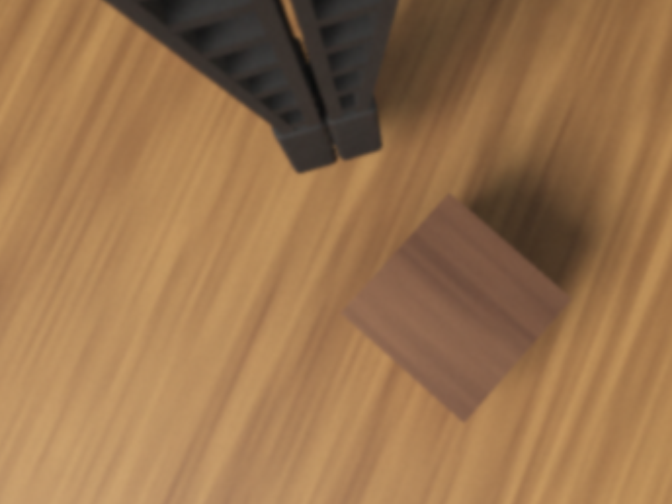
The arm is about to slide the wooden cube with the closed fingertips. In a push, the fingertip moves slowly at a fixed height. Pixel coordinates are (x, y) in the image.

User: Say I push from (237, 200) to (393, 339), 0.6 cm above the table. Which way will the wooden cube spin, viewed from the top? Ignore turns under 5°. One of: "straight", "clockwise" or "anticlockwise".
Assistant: anticlockwise
